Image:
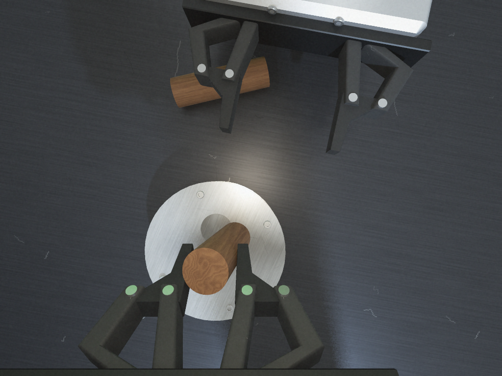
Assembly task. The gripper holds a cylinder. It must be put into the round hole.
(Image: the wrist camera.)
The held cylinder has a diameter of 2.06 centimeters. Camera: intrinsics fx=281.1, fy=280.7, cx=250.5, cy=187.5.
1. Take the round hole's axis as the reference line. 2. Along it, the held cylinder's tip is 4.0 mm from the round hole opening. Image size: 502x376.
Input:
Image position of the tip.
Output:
(234, 237)
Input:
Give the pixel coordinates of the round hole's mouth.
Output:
(216, 229)
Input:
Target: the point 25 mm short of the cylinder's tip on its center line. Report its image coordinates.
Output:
(226, 247)
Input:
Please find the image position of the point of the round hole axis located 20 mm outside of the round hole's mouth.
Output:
(212, 235)
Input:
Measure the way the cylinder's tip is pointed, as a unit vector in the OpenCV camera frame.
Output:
[0.14, -0.04, 0.99]
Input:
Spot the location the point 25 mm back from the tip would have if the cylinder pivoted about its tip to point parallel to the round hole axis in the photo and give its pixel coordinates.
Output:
(232, 246)
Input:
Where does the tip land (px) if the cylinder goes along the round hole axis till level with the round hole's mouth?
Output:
(235, 236)
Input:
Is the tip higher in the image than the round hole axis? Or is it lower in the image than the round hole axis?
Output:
Lower
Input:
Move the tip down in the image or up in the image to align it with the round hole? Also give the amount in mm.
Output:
4.7 mm up
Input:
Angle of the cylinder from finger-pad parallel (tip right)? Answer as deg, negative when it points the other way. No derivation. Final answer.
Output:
8
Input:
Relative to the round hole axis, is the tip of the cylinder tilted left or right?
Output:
Right
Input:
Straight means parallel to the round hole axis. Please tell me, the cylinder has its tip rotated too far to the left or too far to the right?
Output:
Too far to the right.
